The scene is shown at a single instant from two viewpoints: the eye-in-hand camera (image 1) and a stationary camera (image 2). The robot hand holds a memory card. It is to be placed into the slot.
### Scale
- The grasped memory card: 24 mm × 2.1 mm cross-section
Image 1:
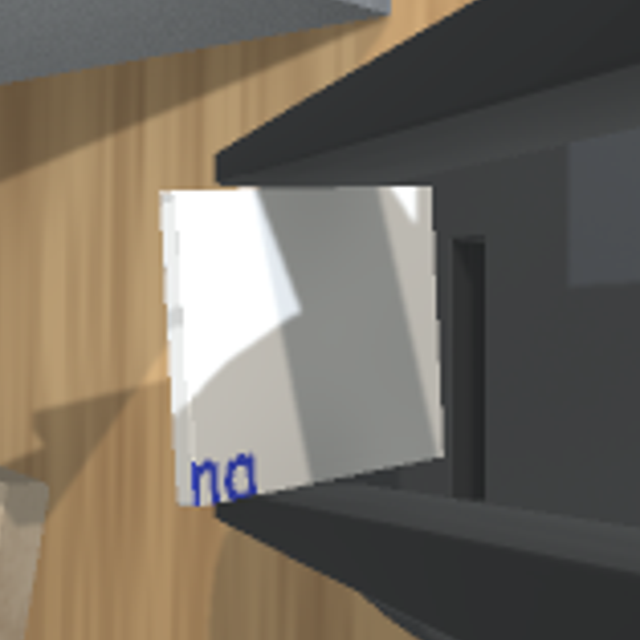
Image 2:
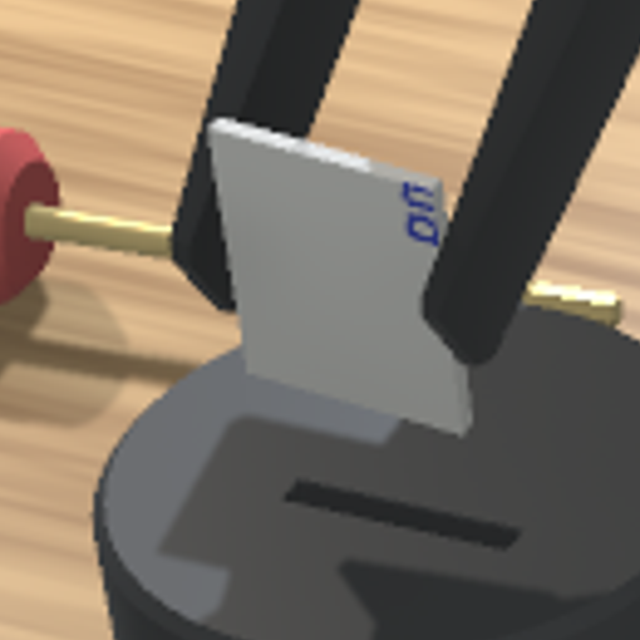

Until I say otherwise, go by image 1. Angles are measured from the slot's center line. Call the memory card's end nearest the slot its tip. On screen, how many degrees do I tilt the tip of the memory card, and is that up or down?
5°, down
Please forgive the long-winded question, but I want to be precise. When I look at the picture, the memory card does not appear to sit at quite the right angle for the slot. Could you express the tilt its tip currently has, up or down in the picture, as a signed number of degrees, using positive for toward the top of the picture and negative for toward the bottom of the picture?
+5°
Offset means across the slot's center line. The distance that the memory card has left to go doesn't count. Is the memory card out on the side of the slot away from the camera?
No
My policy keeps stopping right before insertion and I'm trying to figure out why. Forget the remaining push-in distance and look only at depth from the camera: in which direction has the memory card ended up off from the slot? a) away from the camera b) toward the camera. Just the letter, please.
b
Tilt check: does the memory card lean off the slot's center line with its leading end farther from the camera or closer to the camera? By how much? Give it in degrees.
closer, 6°
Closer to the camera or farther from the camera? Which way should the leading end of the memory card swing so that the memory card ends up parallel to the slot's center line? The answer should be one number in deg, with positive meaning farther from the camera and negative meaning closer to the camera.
6
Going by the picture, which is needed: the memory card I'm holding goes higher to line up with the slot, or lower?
lower
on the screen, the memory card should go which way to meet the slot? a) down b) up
a
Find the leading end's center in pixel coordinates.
(428, 321)
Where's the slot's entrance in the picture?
(467, 370)
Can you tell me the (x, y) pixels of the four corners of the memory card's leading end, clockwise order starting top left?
(412, 187), (432, 185), (444, 456), (425, 455)
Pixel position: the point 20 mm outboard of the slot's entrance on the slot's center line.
(354, 371)
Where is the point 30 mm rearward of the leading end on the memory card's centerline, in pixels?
(194, 347)
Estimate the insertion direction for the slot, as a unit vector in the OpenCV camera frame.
[0.66, 0.00, 0.75]
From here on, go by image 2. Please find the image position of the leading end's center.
(359, 398)
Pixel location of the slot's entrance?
(402, 514)
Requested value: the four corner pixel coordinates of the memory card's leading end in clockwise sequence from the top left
(257, 361), (473, 423), (463, 437), (247, 374)
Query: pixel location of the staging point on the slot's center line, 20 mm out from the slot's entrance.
(377, 350)
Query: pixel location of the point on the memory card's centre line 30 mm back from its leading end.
(326, 169)
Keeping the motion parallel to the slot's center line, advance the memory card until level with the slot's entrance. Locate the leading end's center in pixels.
(374, 492)
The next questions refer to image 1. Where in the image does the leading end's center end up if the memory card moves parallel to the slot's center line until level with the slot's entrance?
(490, 323)
